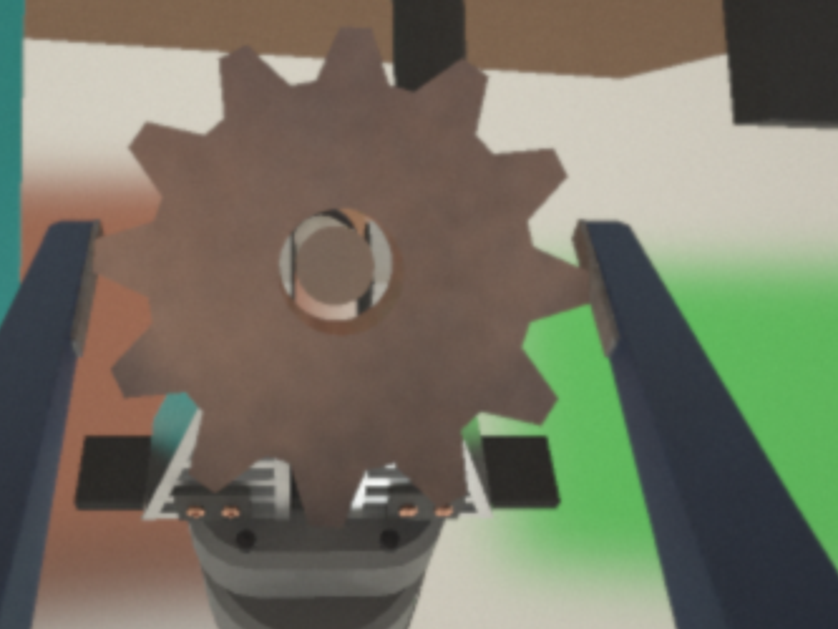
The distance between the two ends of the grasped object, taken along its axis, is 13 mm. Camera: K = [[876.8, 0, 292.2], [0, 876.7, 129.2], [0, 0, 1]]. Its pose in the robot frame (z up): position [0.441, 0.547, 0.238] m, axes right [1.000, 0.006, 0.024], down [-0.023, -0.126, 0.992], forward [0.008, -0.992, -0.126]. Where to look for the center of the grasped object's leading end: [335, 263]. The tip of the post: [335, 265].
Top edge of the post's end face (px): [335, 225]
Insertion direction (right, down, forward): [-0.01, 0.07, 1.00]
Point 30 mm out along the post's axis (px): [349, 286]
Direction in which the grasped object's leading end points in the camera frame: [0.00, 0.08, 1.00]
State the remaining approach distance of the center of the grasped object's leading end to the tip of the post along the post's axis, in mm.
Hard to tell when looking along the axis: probably 10 to 25 mm. A side view would settle it.
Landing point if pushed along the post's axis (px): [329, 253]
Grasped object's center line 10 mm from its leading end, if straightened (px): [340, 270]
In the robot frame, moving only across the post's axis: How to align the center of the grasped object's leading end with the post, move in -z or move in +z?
+z
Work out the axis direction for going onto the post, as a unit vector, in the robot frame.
[0.00, -1.00, -0.06]
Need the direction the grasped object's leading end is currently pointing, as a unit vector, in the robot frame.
[0.01, -1.00, -0.05]
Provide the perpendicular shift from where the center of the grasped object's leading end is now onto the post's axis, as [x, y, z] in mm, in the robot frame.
[0.9, -0.1, 1.8]
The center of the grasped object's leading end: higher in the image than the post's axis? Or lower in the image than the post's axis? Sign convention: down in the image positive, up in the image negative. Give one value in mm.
-2
